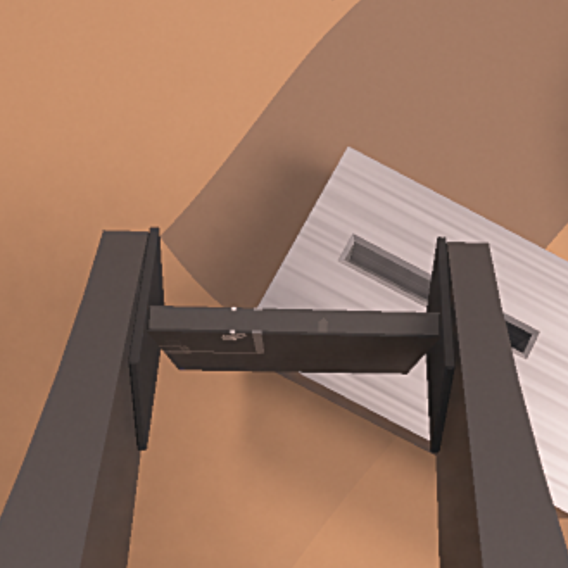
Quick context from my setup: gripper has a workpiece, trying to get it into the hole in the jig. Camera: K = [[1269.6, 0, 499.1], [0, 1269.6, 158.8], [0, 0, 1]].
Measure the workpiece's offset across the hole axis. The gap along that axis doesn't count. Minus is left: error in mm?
-17.0 mm

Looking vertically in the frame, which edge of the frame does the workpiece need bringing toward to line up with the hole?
The top edge

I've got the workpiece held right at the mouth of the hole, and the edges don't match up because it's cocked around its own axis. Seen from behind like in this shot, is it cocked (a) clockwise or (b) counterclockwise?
b

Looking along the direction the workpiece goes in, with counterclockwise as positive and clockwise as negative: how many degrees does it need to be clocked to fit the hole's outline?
-26.2°
